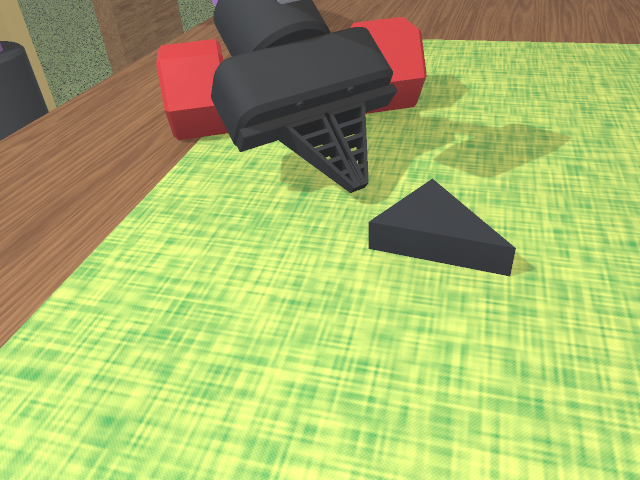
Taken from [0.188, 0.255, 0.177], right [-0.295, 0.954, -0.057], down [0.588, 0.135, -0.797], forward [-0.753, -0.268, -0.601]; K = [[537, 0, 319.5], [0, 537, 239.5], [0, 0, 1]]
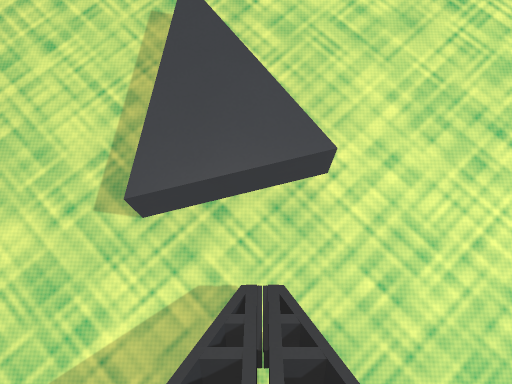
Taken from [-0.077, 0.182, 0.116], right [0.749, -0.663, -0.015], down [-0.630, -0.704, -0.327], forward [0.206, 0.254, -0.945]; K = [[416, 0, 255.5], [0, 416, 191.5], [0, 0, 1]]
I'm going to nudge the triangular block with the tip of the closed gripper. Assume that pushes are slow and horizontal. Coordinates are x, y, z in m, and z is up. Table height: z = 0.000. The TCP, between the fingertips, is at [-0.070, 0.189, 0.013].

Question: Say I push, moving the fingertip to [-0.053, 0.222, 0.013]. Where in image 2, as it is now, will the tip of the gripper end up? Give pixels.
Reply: [230, 156]

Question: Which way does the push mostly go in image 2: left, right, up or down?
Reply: up

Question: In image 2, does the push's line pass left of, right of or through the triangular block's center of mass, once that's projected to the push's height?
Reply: Through it

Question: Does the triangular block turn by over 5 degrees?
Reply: No.
